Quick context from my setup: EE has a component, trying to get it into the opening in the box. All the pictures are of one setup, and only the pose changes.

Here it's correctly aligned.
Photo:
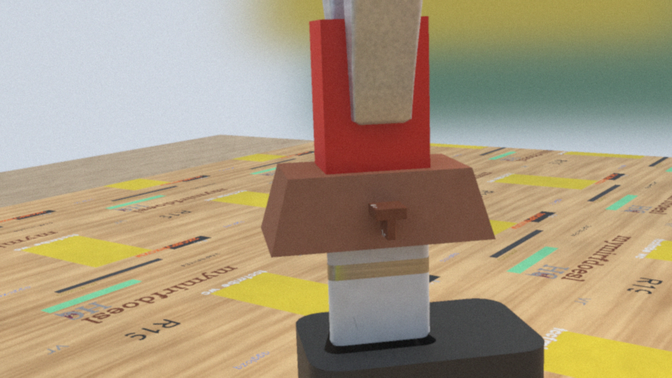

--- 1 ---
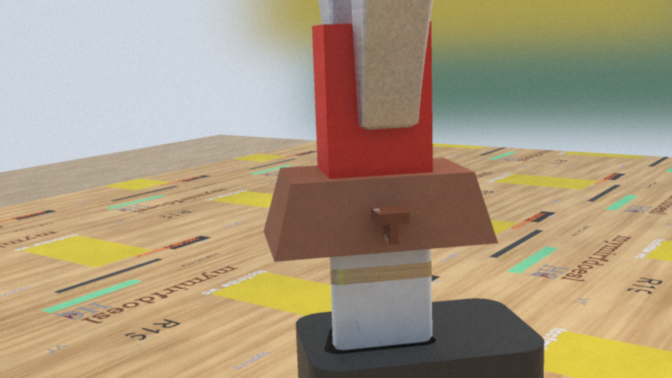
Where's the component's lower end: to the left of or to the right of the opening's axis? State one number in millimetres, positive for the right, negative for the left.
0.7
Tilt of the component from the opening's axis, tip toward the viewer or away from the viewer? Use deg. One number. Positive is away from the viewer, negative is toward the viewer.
0
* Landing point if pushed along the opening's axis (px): (377,335)
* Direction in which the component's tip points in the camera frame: [0.03, 0.98, 0.19]

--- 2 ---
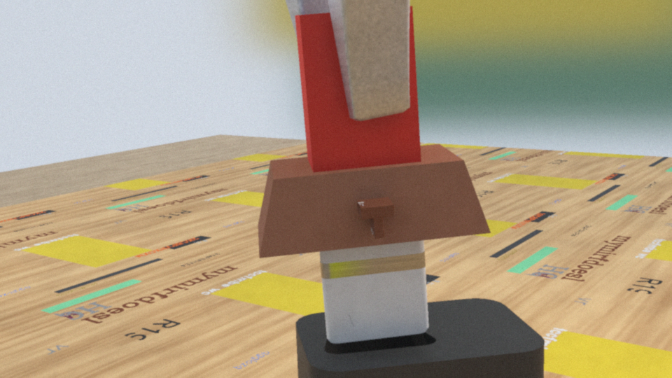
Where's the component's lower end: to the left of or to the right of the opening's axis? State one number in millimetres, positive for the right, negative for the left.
-0.1
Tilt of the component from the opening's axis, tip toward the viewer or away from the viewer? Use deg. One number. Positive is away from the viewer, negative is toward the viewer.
2
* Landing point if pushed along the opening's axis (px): (374,338)
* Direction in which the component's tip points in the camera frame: [0.08, 0.97, 0.22]

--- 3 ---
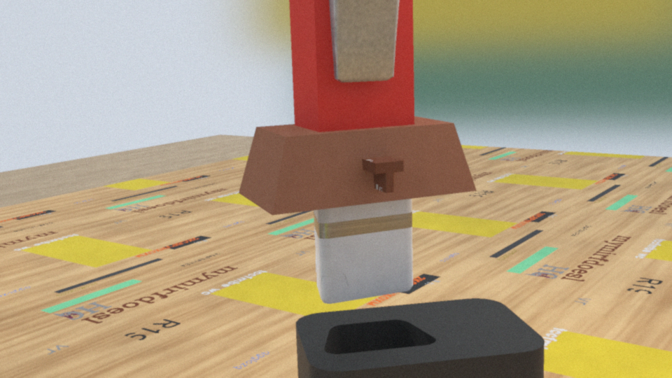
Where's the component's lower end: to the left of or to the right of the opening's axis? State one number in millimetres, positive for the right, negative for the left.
-4.2
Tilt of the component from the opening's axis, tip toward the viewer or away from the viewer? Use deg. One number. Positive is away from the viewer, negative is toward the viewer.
0
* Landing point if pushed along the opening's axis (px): (359,327)
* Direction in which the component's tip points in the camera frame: [0.03, 0.98, 0.19]

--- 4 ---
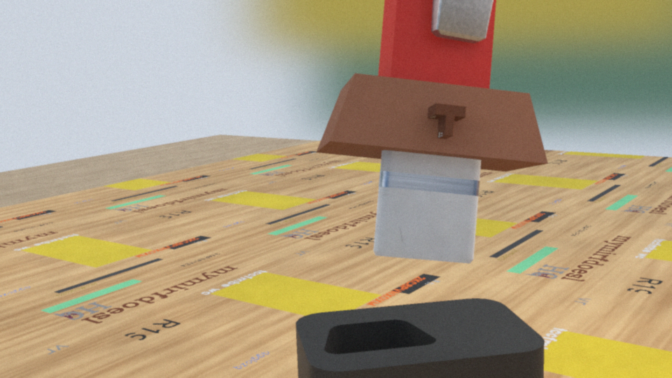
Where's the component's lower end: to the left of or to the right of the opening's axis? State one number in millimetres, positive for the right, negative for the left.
11.7
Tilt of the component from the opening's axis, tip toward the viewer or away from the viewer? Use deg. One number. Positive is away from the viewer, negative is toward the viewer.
-15
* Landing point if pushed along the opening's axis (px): (418,331)
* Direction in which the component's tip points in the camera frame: [-0.09, 0.99, -0.06]

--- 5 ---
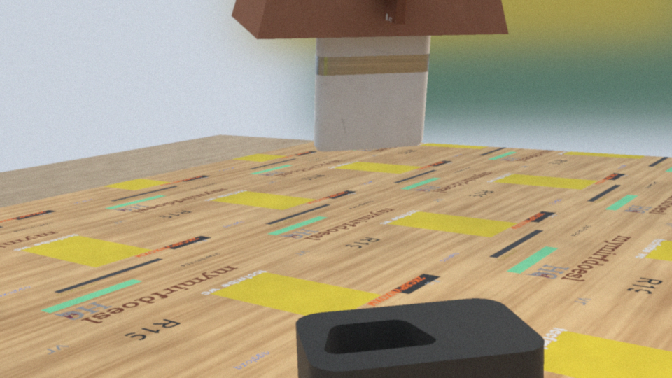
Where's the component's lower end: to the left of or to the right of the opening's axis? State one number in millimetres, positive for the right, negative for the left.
-2.4
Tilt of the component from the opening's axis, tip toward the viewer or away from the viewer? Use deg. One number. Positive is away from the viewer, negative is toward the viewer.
10
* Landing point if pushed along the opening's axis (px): (366,354)
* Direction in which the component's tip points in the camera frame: [-0.03, 0.93, 0.36]

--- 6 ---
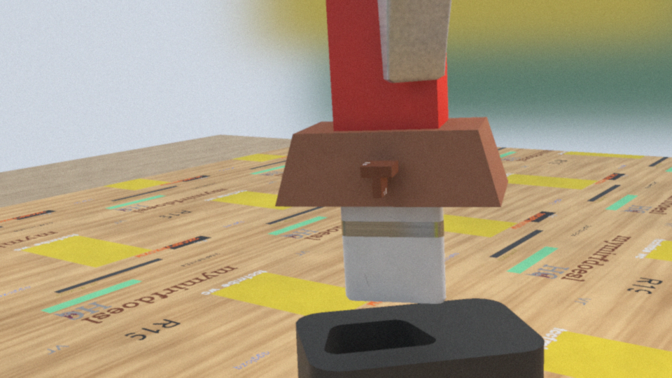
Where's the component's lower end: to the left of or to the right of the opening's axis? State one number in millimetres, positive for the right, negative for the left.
6.9
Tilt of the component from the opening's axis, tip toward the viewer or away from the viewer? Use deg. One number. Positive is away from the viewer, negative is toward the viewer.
0
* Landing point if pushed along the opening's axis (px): (400,332)
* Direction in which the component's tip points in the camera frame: [0.06, 0.98, 0.20]

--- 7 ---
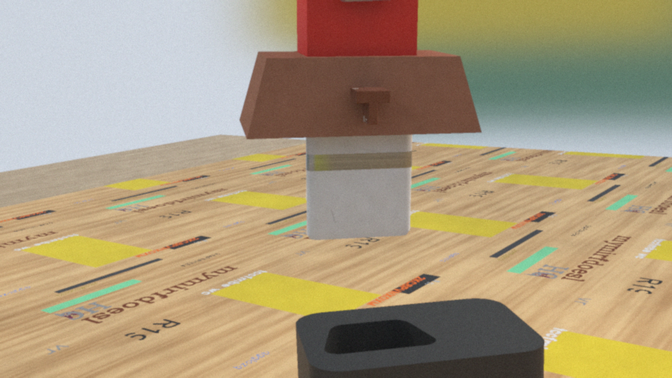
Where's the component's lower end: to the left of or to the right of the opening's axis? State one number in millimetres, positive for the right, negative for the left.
-4.8
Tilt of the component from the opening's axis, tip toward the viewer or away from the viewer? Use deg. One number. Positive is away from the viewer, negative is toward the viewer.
2
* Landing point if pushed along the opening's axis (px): (357,337)
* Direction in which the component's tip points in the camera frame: [0.00, 0.97, 0.23]
